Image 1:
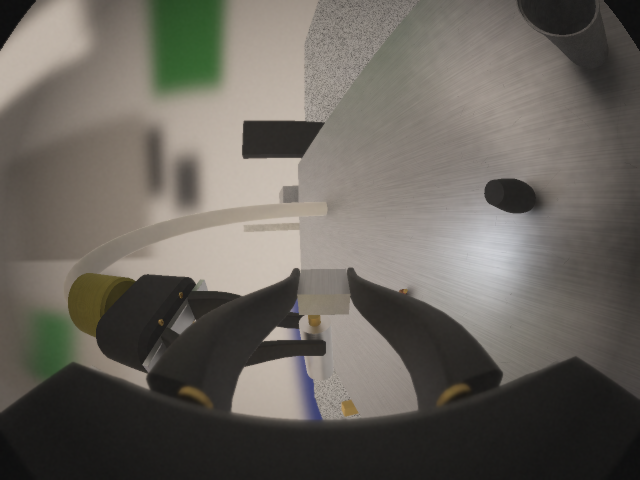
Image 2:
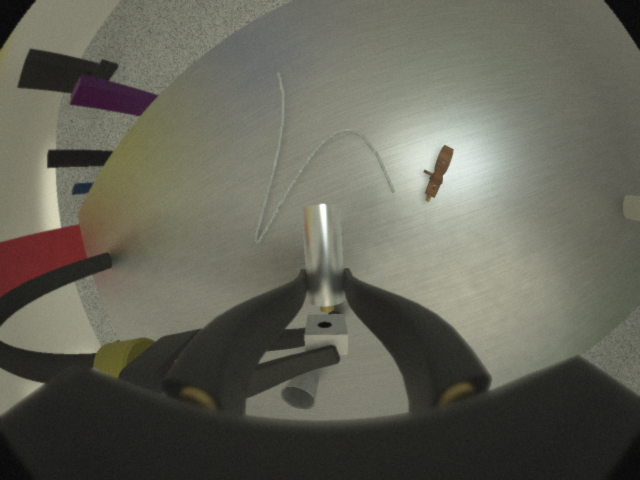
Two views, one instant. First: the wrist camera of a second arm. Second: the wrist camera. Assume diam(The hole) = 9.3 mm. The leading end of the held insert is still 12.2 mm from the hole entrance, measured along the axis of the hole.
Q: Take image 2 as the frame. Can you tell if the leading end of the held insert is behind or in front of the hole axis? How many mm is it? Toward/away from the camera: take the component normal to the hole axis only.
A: 4 mm in front
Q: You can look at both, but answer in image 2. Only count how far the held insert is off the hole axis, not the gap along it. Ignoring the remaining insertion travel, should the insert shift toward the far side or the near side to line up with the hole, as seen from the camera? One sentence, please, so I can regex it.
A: It should shift toward the far side.
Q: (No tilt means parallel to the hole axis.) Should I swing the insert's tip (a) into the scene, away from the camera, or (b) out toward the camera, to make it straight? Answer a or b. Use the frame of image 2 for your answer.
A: a
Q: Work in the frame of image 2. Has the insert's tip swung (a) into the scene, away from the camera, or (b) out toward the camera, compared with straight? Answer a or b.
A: b
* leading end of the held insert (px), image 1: (313, 315)
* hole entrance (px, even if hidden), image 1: (319, 302)
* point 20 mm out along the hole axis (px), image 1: (320, 325)
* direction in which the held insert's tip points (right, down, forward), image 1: [-0.07, -0.92, -0.37]
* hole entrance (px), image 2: (324, 324)
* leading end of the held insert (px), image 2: (327, 310)
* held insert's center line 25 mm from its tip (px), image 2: (324, 269)
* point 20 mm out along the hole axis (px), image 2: (324, 295)
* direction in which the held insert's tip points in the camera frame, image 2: [0.06, 1.00, 0.06]
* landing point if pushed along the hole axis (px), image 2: (327, 327)
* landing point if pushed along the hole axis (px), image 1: (313, 301)
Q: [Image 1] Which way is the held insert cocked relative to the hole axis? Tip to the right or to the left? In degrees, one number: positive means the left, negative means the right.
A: 3
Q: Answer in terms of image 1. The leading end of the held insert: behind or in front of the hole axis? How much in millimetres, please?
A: 2 mm behind
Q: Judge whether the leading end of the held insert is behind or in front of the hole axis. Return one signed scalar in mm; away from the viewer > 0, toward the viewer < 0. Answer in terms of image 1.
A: 2
